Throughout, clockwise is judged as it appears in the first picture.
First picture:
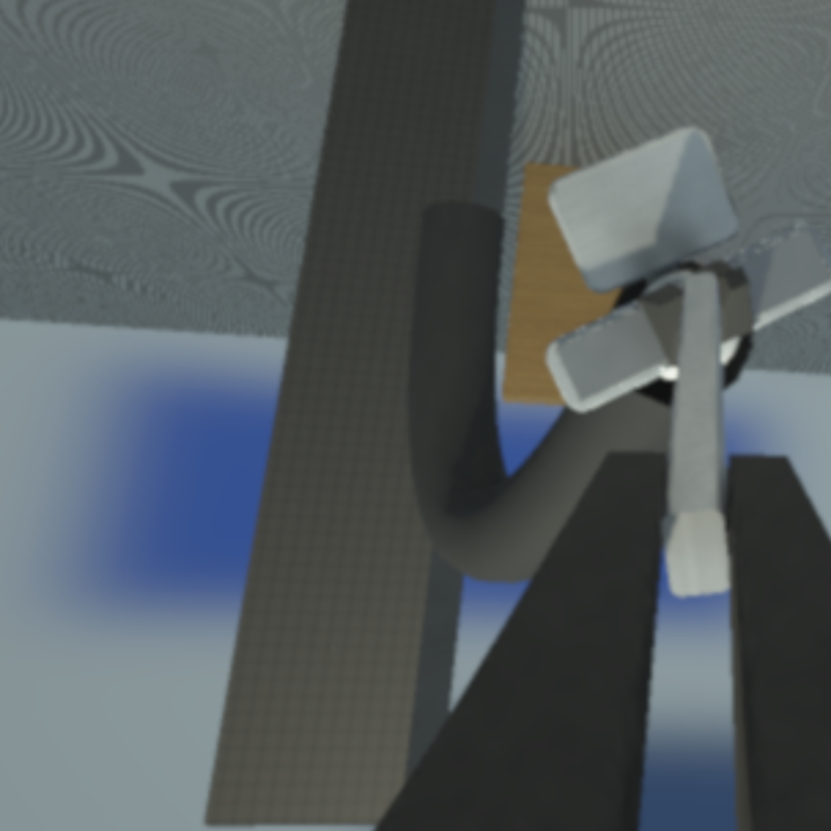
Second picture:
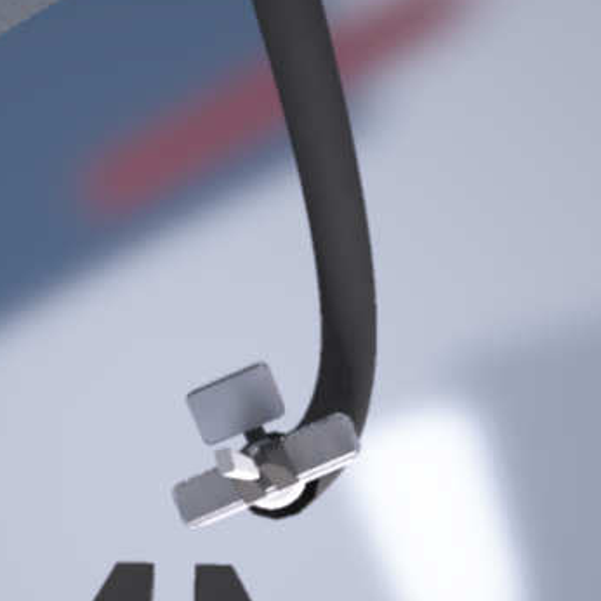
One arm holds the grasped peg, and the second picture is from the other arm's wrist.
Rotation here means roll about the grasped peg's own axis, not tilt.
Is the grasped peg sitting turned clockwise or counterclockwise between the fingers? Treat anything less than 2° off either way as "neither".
Counterclockwise
